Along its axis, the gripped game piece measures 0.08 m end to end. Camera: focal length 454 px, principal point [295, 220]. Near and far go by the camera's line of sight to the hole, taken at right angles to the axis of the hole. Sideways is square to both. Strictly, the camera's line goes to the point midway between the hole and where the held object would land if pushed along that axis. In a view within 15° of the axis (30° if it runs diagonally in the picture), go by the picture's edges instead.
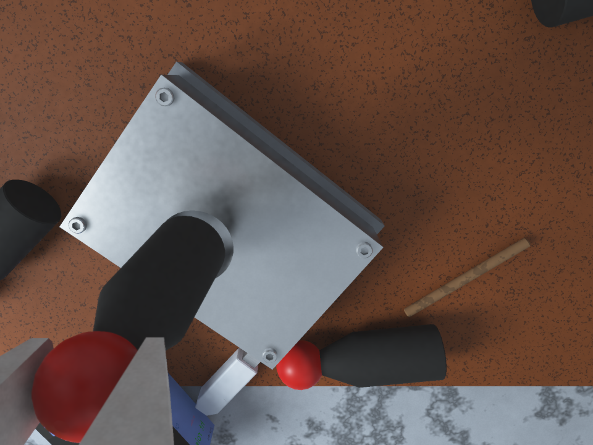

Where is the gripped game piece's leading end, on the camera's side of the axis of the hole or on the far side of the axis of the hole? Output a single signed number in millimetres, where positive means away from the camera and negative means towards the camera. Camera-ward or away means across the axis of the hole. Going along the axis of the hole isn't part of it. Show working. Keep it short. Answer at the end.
Leading end at [190, 248], hole at [194, 247]
Gap along the axis ≈ 16.6 mm
Pushed straight in, it lands at [199, 233]
Its miss has a component of 14.3 px towards the camera
Scale that way ≈ 2.32 px/mm
Offset = 14.3 / 2.32 = 6.2 mm
Answer: -6.2

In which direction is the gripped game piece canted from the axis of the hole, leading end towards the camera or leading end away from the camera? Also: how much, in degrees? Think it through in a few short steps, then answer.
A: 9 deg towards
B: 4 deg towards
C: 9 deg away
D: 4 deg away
Leading end at [190, 248]
50 mm back along its center line: [127, 334]
If it were straight, that would be at [146, 318]
The difference has a component of 25.1 px away from the camera
At about 3.34 px/mm, that's 25.1 / 3.34 = 7.5 mm
Its tail end leans asin(7.5 / 50) = 9° that way, so its leading end points towards the camera
Answer: A

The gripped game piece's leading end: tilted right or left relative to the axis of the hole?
right

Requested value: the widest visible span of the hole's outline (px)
78 px

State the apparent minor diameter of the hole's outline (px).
71 px

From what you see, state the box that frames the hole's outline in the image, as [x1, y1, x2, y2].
[156, 210, 233, 282]
